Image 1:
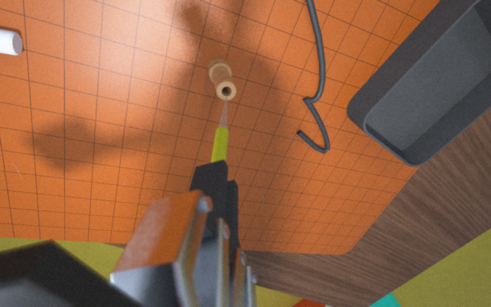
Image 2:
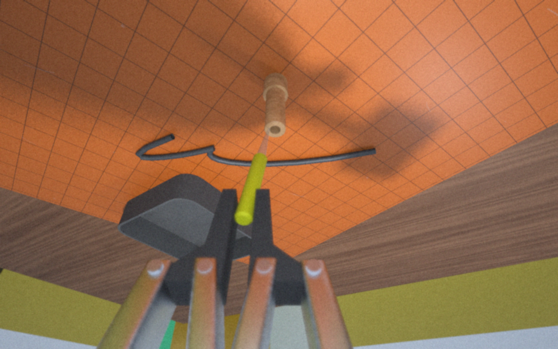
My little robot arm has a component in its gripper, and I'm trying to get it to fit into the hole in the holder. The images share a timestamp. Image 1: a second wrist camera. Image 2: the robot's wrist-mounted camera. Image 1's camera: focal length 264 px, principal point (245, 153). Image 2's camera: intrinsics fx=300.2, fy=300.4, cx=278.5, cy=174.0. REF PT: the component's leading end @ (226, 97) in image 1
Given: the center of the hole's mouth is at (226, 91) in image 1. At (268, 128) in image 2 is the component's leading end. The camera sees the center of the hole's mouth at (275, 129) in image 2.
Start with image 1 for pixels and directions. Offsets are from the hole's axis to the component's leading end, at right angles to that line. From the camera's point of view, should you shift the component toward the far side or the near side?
The near side
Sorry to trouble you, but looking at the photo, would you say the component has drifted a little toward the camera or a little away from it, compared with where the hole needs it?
away
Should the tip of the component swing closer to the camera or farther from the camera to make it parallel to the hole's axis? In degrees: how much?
Farther, 6.7°
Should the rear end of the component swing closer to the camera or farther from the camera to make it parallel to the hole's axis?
Closer
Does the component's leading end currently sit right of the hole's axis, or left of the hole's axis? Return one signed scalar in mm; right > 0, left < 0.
-1.3
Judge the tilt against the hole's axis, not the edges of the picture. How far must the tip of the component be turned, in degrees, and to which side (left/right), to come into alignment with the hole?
14.6 degrees, left
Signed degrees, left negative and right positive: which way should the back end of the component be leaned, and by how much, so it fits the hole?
+14.6°
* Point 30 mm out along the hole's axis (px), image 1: (233, 111)
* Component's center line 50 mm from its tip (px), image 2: (255, 175)
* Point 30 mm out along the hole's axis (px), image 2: (274, 166)
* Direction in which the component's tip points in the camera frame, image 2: [0.10, -0.57, 0.81]
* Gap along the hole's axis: 0.3 mm
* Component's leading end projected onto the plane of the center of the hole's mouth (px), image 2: (268, 128)
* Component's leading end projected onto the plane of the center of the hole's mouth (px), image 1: (226, 97)
